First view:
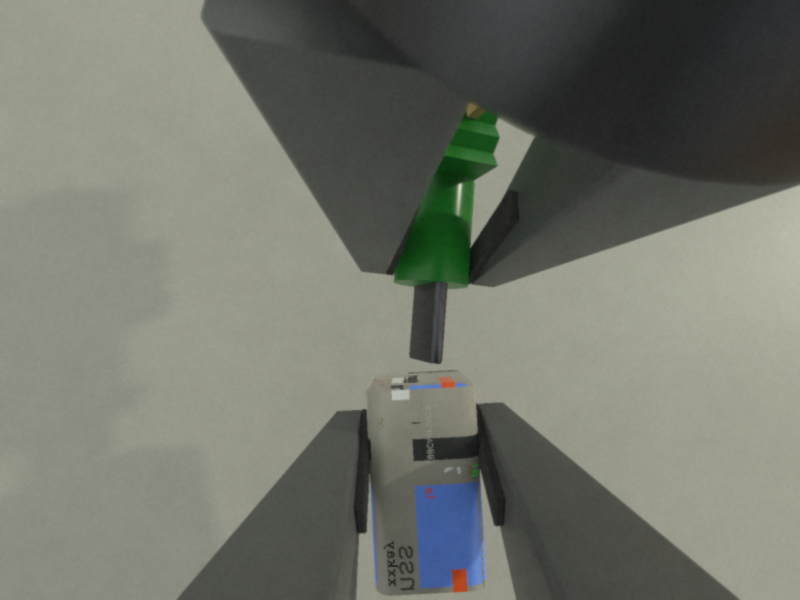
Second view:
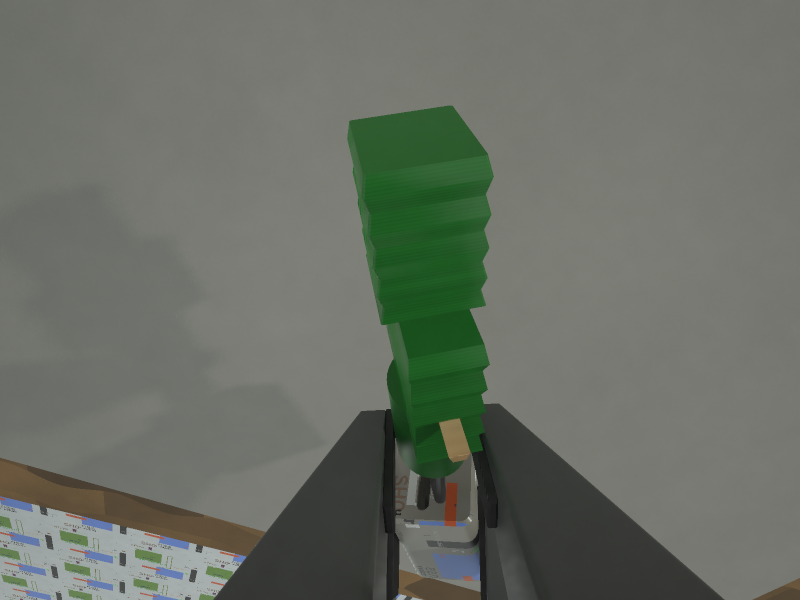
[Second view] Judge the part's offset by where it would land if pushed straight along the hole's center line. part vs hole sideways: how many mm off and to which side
3.0 mm, right
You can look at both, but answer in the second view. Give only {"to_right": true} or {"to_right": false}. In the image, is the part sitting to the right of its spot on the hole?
{"to_right": true}
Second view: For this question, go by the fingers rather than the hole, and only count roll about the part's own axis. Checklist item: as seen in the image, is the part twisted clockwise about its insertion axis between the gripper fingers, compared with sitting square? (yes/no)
No
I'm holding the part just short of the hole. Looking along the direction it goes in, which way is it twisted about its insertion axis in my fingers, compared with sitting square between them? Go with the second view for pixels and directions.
Counterclockwise
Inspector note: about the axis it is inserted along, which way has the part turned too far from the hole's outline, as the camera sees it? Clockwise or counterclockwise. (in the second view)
counterclockwise
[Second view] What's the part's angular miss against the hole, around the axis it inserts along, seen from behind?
18 degrees counterclockwise
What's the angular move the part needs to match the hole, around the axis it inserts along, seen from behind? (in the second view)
18 degrees clockwise
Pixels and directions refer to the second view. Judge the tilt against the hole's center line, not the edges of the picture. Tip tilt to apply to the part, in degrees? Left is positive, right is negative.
-7°
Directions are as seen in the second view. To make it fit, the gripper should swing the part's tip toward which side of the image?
Right
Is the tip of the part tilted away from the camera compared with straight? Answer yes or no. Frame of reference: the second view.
yes
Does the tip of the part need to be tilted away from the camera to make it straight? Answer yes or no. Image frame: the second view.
no
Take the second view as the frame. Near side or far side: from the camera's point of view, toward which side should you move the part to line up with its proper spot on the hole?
Far side
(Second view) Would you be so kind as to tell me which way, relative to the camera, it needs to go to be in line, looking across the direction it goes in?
Away from the camera
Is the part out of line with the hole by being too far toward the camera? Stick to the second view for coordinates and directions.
Yes
